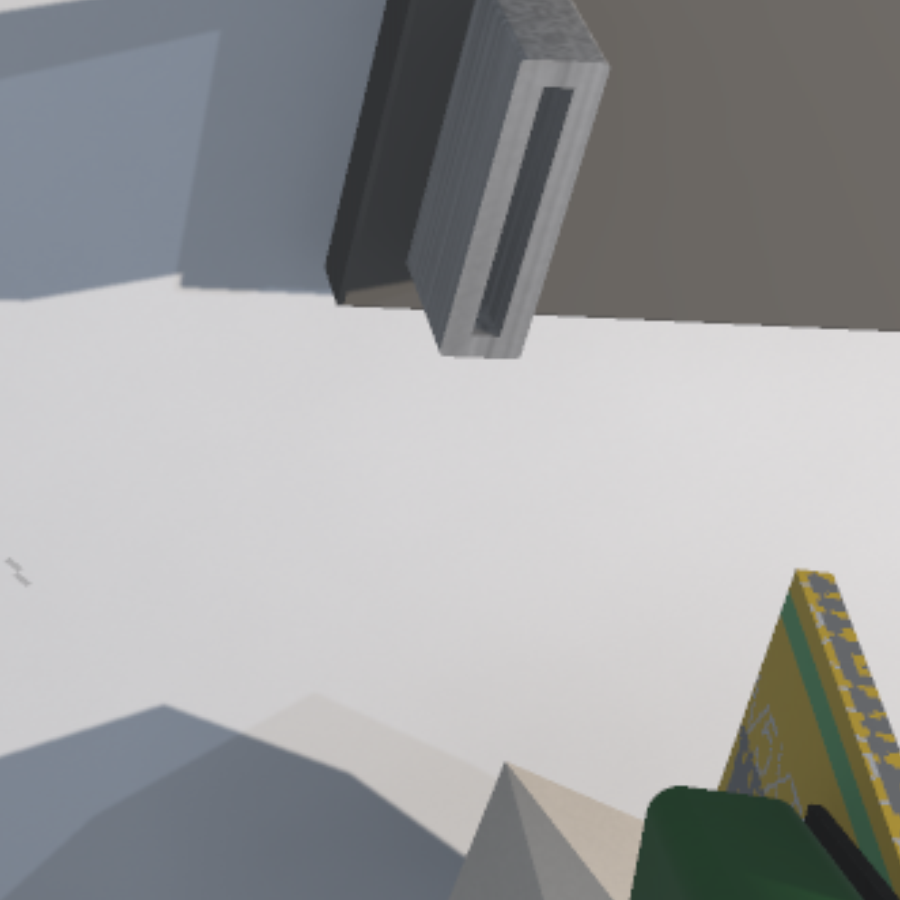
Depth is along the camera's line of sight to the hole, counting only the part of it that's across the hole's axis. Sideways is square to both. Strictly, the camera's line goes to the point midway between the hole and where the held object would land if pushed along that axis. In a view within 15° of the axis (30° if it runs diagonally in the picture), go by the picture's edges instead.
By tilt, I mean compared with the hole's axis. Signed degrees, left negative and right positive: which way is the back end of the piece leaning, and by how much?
-5°

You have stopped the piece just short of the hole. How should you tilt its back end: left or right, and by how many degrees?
Right, 5°

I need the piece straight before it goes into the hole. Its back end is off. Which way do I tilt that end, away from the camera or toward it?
Away from the camera.

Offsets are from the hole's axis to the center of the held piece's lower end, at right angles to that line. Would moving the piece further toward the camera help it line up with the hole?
No

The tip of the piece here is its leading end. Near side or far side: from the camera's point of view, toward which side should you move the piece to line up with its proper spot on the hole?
Far side

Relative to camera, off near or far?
Near
